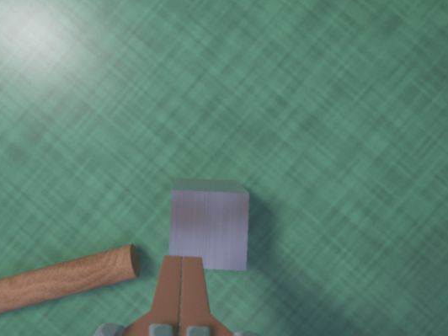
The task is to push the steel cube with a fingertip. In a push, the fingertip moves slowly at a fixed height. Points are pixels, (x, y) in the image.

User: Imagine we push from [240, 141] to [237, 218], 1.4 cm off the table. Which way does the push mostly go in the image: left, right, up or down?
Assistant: down

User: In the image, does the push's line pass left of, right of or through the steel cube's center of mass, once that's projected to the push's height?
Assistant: Right of it

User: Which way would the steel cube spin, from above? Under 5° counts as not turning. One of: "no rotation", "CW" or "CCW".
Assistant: CW
